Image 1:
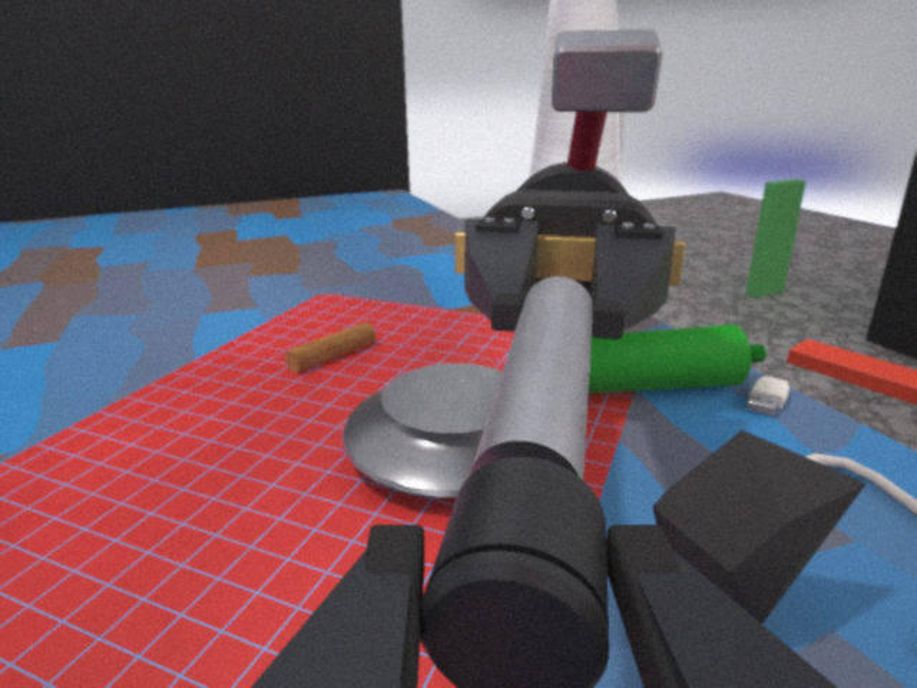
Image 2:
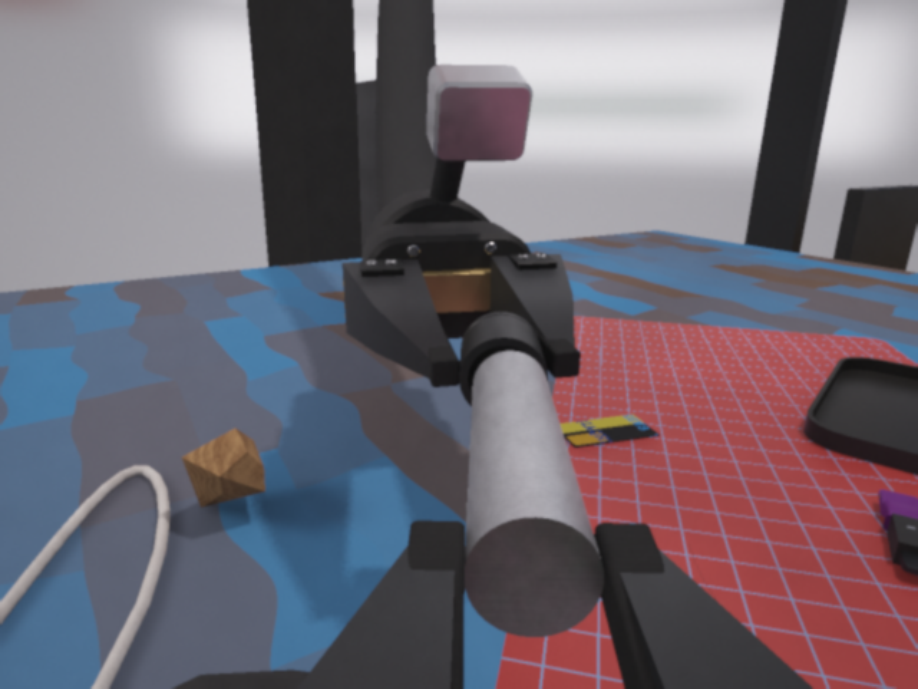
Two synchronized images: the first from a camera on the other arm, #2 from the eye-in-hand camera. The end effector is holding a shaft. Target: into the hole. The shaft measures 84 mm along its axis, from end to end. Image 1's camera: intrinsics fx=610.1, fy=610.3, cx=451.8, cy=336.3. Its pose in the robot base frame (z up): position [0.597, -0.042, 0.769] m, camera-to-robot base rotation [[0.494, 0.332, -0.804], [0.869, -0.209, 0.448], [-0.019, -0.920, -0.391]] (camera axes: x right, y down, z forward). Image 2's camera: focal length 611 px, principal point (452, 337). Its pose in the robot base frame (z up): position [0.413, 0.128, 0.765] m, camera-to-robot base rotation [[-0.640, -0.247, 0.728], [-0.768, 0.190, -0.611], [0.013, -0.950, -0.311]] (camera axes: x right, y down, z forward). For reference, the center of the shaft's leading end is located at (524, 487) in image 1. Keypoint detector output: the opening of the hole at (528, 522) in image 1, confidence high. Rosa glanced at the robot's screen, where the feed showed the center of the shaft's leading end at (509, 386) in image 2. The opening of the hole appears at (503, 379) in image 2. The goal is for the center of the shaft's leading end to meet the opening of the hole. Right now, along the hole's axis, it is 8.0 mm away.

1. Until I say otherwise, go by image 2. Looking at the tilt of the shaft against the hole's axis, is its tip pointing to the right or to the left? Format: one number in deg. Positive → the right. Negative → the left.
0

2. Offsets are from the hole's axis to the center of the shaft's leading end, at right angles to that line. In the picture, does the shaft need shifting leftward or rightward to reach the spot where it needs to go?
It needs shifting leftward.

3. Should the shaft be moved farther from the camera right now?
Yes

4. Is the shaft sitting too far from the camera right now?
No

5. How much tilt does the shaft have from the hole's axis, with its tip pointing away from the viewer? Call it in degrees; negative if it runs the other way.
+4

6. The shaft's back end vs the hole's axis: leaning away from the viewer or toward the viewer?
Toward
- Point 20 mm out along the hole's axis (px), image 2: (506, 409)
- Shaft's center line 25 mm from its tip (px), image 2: (514, 421)
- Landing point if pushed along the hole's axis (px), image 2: (508, 375)
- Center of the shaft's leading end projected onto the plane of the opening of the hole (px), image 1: (520, 514)

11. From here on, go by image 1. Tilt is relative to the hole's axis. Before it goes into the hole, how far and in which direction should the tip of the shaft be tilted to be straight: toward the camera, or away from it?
4° toward the camera
